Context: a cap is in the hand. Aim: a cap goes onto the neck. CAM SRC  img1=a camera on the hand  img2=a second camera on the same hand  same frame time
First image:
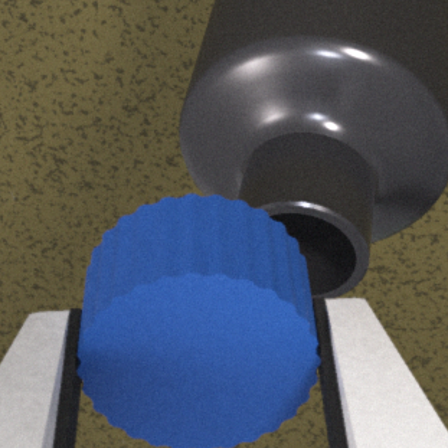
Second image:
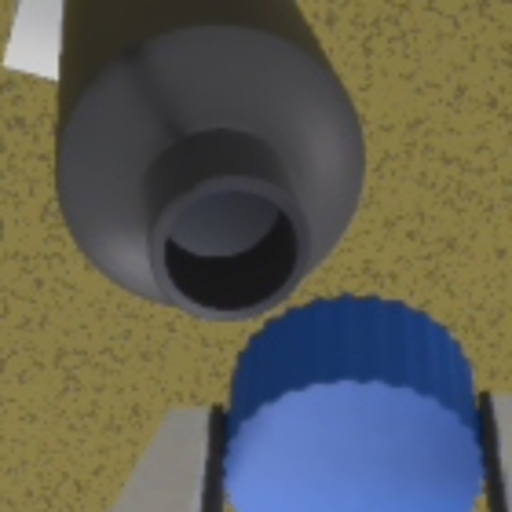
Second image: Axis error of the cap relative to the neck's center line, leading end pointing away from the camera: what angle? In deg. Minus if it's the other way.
-4.4
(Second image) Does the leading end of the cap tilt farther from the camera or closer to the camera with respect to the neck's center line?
closer
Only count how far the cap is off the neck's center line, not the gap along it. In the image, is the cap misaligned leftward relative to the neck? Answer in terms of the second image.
No
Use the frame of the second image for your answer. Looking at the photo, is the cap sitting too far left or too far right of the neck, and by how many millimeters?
Too far right, 7.3 mm
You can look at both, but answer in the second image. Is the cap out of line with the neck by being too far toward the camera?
No
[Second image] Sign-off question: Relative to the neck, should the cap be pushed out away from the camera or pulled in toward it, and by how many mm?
In toward the camera, 10.6 mm
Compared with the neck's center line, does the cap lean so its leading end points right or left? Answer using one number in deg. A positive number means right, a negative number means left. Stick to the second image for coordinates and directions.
12.2
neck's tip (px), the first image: (297, 255)
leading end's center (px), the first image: (197, 283)
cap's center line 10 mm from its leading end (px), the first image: (198, 351)
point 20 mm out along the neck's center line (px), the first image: (277, 392)
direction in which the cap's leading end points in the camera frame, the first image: [-0.01, -0.50, 0.86]
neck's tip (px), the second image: (231, 252)
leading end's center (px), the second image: (351, 389)
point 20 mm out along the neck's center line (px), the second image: (258, 356)
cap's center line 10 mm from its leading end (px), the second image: (353, 462)
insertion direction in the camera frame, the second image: [-0.20, -0.39, 0.90]
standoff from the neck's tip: 14.2 mm
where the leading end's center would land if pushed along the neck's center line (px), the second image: (324, 315)
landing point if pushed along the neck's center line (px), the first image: (219, 192)
